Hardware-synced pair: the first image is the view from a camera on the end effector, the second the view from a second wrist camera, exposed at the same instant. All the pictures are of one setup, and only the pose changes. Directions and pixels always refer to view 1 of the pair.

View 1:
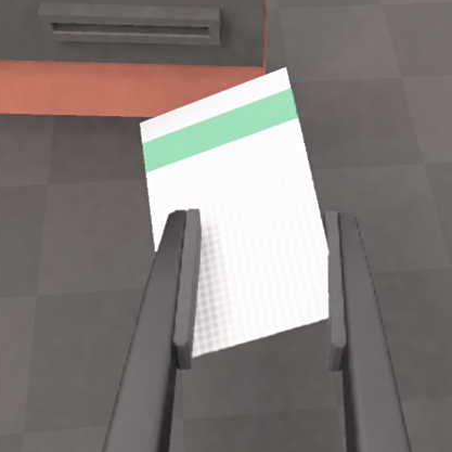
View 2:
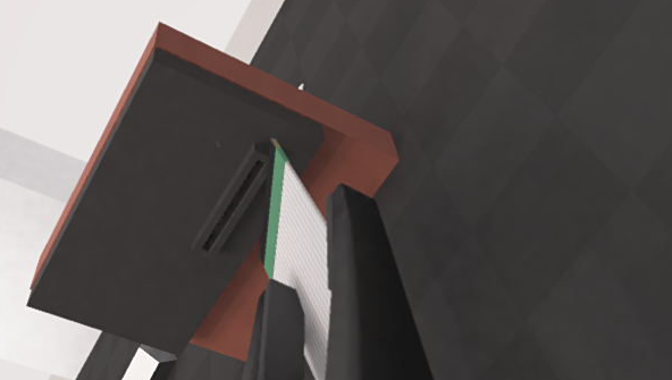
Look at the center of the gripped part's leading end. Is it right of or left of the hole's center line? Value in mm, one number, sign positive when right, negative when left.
15
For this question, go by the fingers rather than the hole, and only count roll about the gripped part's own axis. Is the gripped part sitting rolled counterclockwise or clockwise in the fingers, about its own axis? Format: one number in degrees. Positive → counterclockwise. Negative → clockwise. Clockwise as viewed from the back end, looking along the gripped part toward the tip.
22
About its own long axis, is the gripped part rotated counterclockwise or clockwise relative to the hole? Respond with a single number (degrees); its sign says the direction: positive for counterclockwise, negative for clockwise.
23
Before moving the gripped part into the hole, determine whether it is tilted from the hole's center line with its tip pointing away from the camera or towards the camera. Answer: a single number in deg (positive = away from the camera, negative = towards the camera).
-6
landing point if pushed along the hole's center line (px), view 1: (217, 31)

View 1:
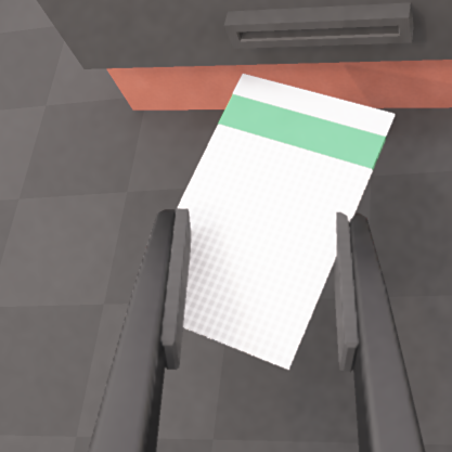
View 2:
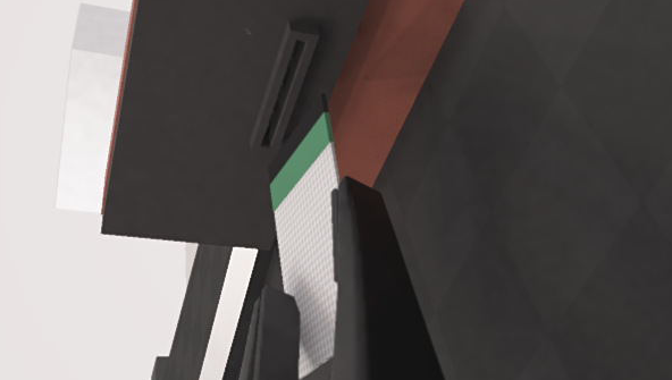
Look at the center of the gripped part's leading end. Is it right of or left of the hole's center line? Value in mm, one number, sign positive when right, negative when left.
2
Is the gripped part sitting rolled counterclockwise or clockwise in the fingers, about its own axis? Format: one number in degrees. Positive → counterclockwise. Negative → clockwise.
14
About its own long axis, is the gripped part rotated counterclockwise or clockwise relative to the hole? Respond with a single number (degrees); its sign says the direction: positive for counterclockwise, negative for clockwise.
-4
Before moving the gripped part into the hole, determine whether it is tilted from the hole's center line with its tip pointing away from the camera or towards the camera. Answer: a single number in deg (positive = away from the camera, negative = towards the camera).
-11
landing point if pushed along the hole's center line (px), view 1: (327, 36)
